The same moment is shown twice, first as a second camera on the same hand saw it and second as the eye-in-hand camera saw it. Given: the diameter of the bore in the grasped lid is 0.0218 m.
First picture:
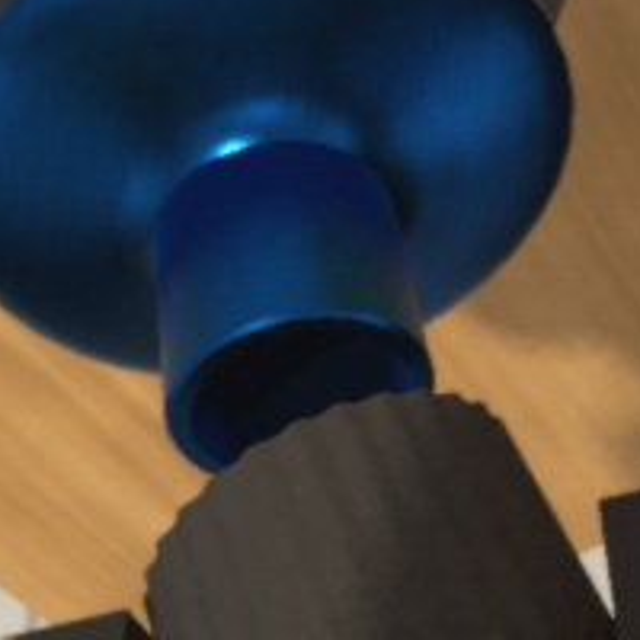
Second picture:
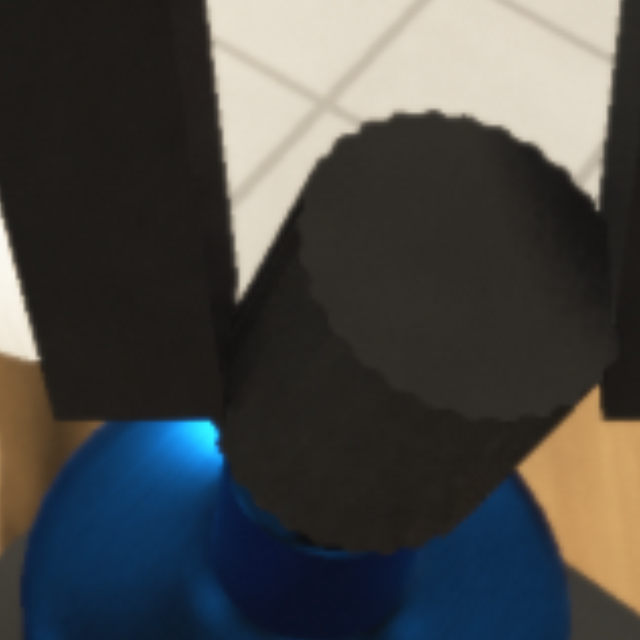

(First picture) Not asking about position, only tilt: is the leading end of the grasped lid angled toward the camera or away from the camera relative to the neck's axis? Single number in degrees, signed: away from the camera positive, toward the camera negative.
-2
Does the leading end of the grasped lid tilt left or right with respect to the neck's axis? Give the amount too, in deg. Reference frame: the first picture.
Left, 12°
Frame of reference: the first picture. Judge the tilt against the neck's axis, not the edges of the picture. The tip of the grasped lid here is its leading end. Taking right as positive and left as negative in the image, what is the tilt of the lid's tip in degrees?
-12°
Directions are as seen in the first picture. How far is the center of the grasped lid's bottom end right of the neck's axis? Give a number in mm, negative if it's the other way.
1.0
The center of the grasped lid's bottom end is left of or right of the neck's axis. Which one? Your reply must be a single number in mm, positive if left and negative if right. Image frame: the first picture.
-1.0
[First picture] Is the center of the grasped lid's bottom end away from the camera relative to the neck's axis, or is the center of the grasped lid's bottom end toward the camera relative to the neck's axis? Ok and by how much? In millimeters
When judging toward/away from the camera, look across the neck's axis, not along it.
Away, 0.6 mm
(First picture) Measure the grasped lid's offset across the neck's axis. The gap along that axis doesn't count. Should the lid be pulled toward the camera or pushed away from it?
pulled
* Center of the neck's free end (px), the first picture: (302, 406)
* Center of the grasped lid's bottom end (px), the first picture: (335, 527)
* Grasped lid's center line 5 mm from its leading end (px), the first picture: (363, 594)
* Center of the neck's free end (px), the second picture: (335, 458)
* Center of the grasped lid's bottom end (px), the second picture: (356, 410)
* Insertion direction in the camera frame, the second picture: [-0.20, 0.55, 0.81]
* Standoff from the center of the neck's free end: 9.5 mm
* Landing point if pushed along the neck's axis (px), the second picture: (342, 467)
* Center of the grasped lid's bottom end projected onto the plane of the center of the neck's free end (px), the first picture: (315, 409)
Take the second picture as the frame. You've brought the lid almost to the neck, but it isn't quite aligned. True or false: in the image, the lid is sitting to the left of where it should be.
False
